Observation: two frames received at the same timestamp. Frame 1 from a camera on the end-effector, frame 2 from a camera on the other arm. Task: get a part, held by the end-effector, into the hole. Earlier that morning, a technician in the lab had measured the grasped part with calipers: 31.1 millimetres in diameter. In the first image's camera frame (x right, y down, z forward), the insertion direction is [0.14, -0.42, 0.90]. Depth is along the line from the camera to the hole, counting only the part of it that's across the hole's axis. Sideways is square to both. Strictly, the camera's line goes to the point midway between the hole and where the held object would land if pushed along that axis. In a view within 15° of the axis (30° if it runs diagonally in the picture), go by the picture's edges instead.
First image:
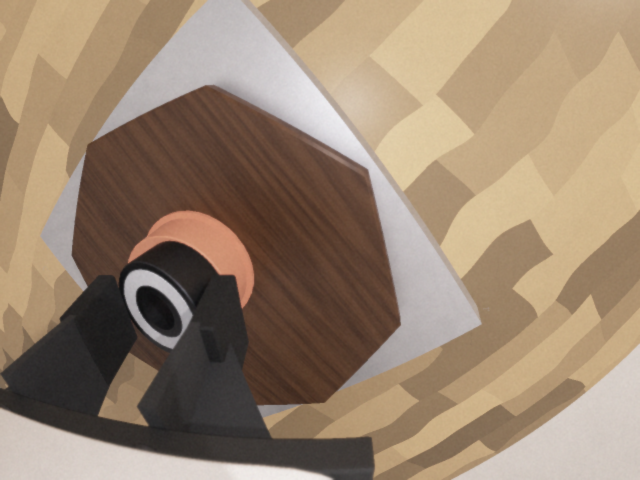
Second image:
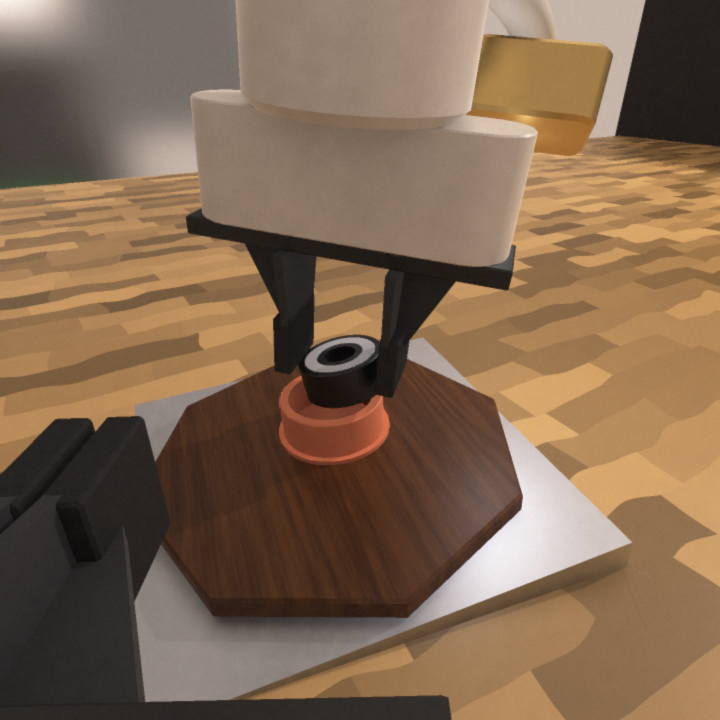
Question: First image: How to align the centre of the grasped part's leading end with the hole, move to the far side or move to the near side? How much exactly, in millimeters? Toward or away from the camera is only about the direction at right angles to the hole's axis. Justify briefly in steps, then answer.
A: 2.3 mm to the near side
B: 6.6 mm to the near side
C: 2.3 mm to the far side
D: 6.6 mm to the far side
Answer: The first image: leading end at [184, 288], hole at [175, 292]
The second image: leading end at [347, 384], hole at [330, 394]
Let g be the gap along the axis, d the offset away from the first image's camera, and s the offset to the right in the first image
s ≈ 1.4 mm
In the first image it looks -2.7 mm out along the axis: 0.72 g + 0.69 d - 0.01 s = -2.7
In the second image it looks 2.7 mm out along the axis: 0.83 g - 0.2 d - 0.52 s = 2.7
Solving: g = 2.6 mm, d = -6.6 mm
=> D

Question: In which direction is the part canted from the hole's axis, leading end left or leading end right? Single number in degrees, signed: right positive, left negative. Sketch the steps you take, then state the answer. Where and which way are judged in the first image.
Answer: Leading end at [184, 288]
10 mm back along its center line: [164, 306]
If it were straight, that would be at [169, 307]
The difference has a component of 4.2 px left
At about 3.58 px/mm, that's 4.2 / 3.58 = 1.2 mm
Its back end leans asin(1.2 / 10) = 7° that way, so its leading end points right
=> 7
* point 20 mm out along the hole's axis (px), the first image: [143, 331]
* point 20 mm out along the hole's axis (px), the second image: [325, 347]
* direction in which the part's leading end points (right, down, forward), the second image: [0.21, 0.87, 0.45]
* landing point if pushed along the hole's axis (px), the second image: [348, 390]
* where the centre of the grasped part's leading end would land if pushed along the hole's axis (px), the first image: [188, 283]

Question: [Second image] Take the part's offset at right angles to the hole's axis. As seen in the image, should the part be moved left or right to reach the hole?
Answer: Left

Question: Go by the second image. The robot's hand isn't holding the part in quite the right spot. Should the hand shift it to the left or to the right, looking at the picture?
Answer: It should shift it to the left.
